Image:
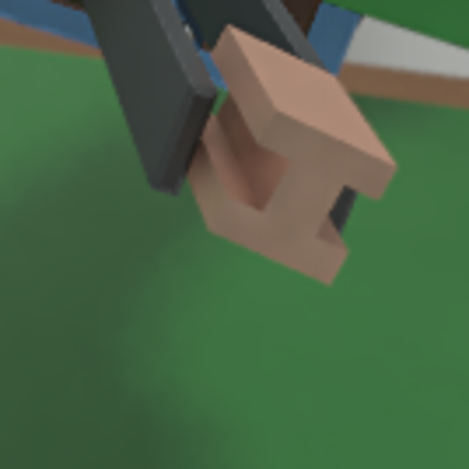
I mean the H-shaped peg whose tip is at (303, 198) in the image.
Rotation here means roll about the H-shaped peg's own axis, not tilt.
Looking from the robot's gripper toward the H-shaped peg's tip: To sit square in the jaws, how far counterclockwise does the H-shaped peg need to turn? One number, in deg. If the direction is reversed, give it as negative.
-8
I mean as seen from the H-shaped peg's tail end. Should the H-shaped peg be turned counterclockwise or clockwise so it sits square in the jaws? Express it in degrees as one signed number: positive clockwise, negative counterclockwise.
8
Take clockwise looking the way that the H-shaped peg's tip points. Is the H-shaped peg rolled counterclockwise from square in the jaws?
Yes
